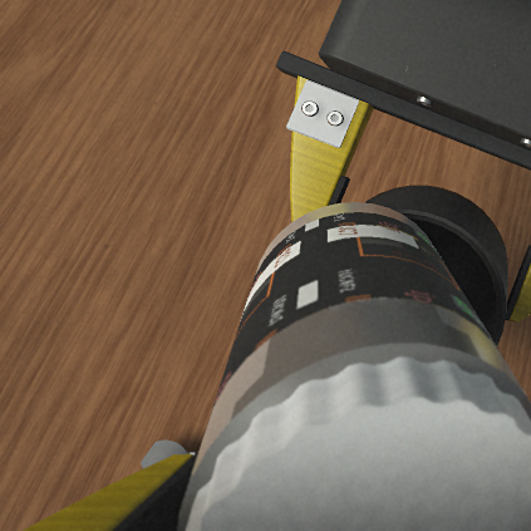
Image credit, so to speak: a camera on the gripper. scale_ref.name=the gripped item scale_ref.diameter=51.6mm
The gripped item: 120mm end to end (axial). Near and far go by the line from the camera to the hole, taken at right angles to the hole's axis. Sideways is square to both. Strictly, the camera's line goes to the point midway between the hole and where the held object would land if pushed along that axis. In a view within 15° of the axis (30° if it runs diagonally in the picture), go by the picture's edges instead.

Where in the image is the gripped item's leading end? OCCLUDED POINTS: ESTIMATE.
[352, 286]
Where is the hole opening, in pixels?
[402, 309]
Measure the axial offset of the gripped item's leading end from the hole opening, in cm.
0.76 cm
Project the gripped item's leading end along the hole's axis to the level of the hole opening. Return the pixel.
[359, 277]
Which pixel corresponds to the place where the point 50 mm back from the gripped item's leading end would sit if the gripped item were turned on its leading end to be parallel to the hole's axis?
[295, 362]
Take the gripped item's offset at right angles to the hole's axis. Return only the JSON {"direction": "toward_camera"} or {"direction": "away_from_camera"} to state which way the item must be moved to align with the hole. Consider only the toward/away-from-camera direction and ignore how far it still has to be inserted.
{"direction": "away_from_camera"}
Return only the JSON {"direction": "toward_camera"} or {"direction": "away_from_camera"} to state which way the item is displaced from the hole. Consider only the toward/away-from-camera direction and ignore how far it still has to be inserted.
{"direction": "toward_camera"}
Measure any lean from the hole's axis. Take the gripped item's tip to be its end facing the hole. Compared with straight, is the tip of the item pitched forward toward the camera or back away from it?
The tip is pitched back away from the camera.
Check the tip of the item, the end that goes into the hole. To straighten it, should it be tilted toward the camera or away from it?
Toward the camera
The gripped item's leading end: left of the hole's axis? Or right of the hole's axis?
left
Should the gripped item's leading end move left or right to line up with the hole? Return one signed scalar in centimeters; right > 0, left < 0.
1.63
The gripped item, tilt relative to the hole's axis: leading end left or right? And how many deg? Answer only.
left, 13°
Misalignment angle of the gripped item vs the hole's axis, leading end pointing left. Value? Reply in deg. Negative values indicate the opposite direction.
13
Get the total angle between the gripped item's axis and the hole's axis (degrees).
16°
